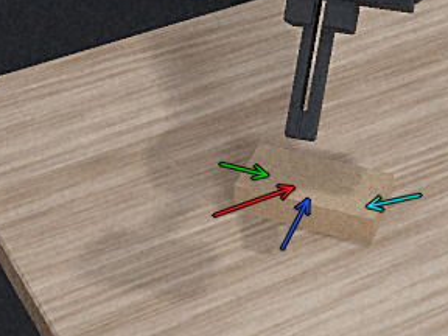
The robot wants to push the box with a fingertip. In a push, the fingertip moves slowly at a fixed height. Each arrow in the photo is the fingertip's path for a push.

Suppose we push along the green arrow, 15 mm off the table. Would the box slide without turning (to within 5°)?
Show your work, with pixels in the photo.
The push goes from (220, 164) to (266, 175).
In the photo, it goes mostly right.
The center of mass is at (313, 192). Projected to the push's height, it's at (313, 186).
The push's line passes through the center of mass.
Pushing right, through the center of mass, slides it with almost no turn.
Answer: Yes.
